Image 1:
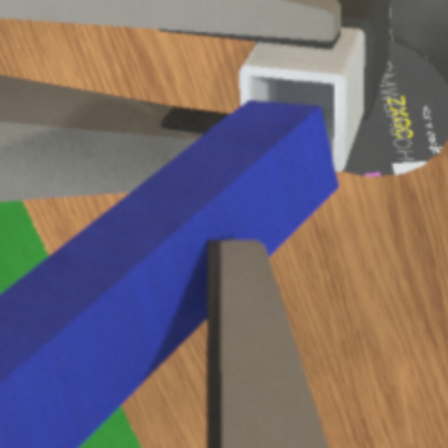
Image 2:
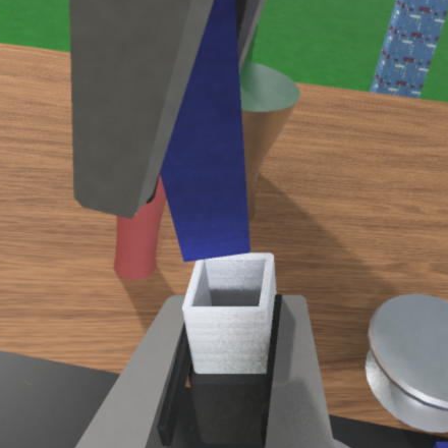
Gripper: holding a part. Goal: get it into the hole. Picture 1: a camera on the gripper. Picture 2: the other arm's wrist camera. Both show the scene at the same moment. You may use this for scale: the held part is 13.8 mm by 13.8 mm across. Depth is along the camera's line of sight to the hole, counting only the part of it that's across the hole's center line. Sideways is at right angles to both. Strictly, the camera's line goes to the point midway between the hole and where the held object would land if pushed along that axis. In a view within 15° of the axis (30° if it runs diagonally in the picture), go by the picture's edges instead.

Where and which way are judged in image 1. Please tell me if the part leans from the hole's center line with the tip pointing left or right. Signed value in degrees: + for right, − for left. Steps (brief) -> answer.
Tip at [295, 140]
50 mm back along its center line: [71, 338]
If it were straight, that would be at [200, 351]
The difference has a component of 125.2 px left
At about 8.55 px/mm, that's 125.2 / 8.55 = 14.6 mm
Its back end leans asin(14.6 / 50) = 17° that way, so its tip points right
Final answer: 17

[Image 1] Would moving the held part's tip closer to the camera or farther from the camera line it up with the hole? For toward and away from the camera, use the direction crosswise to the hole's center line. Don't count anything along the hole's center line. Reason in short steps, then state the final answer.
Image 1: tip at [295, 140], hole at [292, 119]
Image 2: tip at [215, 229], hole at [230, 280]
Let g be the gap along the axis, d the offset away from image 1's camera, and s the offset to the right in image 1
s ≈ 1.9 mm
In image 1 it looks 2.9 mm out along the axis: 0.5 g + 0.87 d - 0.01 s = 2.9
In image 2 it looks 11.2 mm out along the axis: 0.72 g - 0.41 d + 0.56 s = 11.2
Solving: g = 12.0 mm, d = -3.6 mm
Final answer: Farther

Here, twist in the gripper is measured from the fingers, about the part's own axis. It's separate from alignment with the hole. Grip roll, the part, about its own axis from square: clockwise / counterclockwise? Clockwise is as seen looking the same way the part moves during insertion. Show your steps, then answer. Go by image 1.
Across its tip, its midline runs from [286, 104] to [303, 177]
Square in the fingers, that would run from [295, 106] to [295, 174]
So it's rolled about 15° counterclockwise
Final answer: Counterclockwise

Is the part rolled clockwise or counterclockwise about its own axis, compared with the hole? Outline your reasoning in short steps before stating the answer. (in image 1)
Across its tip, its midline runs from [286, 104] to [303, 177]
Matched to the hole, that would run from [293, 105] to [296, 175]
So it's rolled about 12° counterclockwise
Final answer: Counterclockwise

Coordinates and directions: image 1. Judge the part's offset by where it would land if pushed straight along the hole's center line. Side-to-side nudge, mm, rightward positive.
-1.9 mm

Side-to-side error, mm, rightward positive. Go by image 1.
1.9 mm

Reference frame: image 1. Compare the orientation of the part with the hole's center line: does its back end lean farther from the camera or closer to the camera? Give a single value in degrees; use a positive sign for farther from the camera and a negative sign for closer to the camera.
13

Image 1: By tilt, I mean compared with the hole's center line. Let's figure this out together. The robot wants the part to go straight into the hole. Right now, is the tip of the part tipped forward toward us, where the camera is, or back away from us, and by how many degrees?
Forward toward us, 13 degrees.
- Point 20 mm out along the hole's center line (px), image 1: [263, 179]
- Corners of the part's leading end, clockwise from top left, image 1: [253, 101], [320, 107], [337, 181], [271, 172]
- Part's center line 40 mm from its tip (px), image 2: [196, 109]
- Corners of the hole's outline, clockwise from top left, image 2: [204, 258], [265, 258], [258, 305], [191, 305]
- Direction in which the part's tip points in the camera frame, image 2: [-0.09, 0.63, 0.77]
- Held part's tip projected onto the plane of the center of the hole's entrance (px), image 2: [221, 270]
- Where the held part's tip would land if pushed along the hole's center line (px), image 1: [310, 106]

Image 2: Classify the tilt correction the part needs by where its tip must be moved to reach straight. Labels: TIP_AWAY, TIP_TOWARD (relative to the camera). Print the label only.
TIP_TOWARD
